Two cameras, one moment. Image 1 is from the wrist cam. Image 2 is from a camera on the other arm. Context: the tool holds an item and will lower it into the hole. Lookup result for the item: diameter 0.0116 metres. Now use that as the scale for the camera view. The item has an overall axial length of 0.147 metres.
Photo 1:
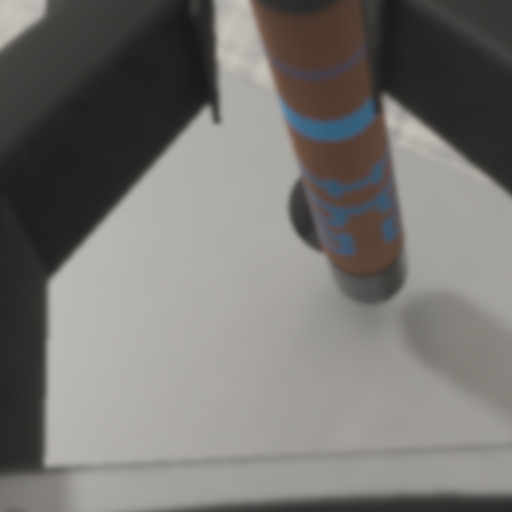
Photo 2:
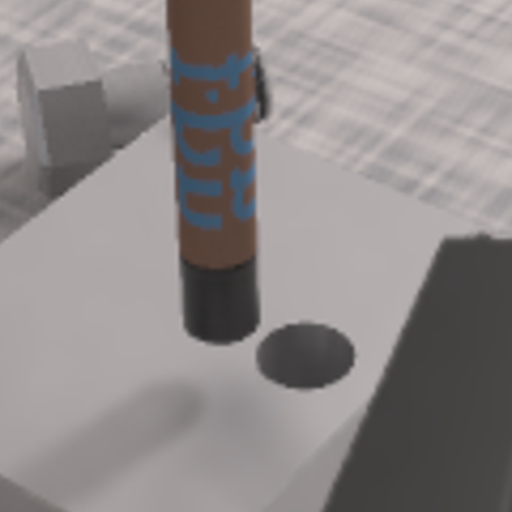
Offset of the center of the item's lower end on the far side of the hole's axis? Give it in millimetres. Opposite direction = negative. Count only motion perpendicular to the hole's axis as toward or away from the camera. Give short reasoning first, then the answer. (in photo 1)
Photo 1: bottom at [369, 266], hole at [336, 207]
Photo 2: bottom at [221, 326], hole at [305, 355]
Let g be the gap along the axis, d the offset away from photo 1's camera, and s the offset to the right in photo 1
s ≈ 4.8 mm
In photo 1 it looks -8.2 mm out along the axis: 0.35 g + 0.94 d - 0.03 s = -8.2
In photo 2 it looks 4.7 mm out along the axis: 0.74 g - 0.16 d - 0.65 s = 4.7
Solving: g = 8.1 mm, d = -11.6 mm
Final answer: -11.6
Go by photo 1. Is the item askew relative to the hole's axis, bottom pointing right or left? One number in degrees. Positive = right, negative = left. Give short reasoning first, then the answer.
Bottom at [369, 266]
50 mm back along its center line: [338, 130]
If it were straight, that would be at [371, 124]
The difference has a component of 33.2 px left
At about 8.53 px/mm, that's 33.2 / 8.53 = 3.9 mm
Its rear end leans asin(3.9 / 50) = 4° that way, so its bottom points right
Final answer: 4
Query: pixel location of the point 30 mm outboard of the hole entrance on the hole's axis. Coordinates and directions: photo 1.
[334, 128]
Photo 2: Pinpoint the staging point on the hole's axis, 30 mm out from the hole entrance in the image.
[301, 200]
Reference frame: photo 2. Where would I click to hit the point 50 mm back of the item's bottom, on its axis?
[209, 32]
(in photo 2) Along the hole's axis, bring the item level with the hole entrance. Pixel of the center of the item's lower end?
[223, 366]
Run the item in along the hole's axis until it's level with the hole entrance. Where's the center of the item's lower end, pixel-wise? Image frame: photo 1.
[369, 283]
